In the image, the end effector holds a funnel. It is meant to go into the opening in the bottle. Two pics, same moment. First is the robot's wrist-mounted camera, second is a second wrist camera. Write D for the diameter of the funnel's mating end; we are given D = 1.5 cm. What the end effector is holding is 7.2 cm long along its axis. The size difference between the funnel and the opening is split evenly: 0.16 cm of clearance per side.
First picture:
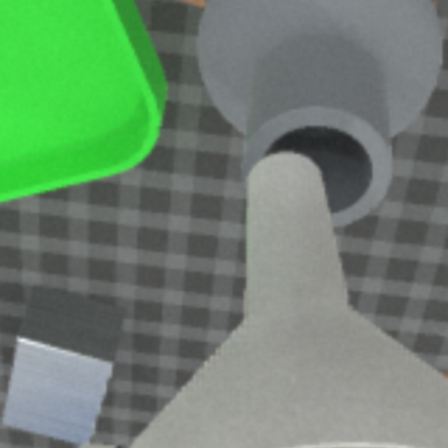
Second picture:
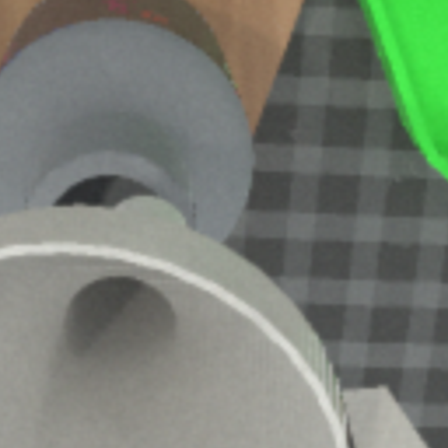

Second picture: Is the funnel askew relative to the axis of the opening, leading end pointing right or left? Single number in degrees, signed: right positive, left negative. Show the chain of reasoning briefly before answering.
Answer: Leading end at (145, 237)
50 mm back along its center line: (102, 396)
If it were straight, that would be at (152, 398)
The difference has a component of 50.1 px left
At about 9.91 px/mm, that's 50.1 / 9.91 = 5.1 mm
Its back end leans asin(5.1 / 50) = 6° that way, so its leading end points right
=> +6
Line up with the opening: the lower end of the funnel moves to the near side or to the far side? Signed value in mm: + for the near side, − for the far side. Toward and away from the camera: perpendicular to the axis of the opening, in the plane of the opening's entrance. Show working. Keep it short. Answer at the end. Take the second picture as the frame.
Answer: The second picture: leading end at (145, 237), opening at (108, 237)
The first picture: leading end at (284, 182), opening at (316, 171)
Let g be the gap along the axis, d the offset away from the second picture's camera, and s the offset to the right in the second picture
s ≈ 5.1 mm
In the second picture it looks -0.1 mm out along the axis: 0.33 g + 0.94 d - 0.04 s = -0.1
In the first picture it looks 1.9 mm out along the axis: 0.59 g - 0.8 d - 0.06 s = 1.9
Solving: g = 2.6 mm, d = -0.8 mm
=> -0.8
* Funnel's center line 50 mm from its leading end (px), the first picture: (309, 426)
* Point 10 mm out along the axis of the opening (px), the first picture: (316, 210)
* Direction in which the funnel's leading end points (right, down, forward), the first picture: [-0.08, -0.61, 0.79]
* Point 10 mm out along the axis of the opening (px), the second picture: (107, 262)
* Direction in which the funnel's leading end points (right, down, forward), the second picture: [0.15, -0.21, 0.97]
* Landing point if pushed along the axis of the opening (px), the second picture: (145, 231)
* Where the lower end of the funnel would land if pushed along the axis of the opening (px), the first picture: (285, 173)
